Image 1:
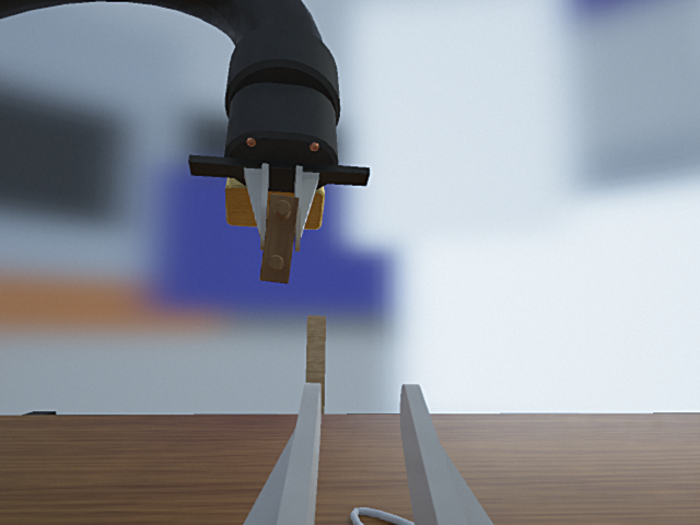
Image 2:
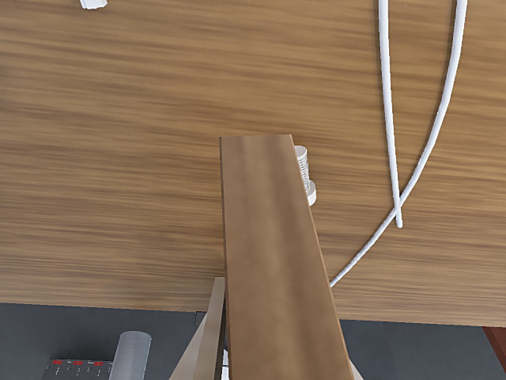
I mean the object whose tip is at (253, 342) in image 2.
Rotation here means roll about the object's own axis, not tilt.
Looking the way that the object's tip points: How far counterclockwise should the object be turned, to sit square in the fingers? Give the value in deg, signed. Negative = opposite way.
-5.3
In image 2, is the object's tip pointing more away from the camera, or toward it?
away
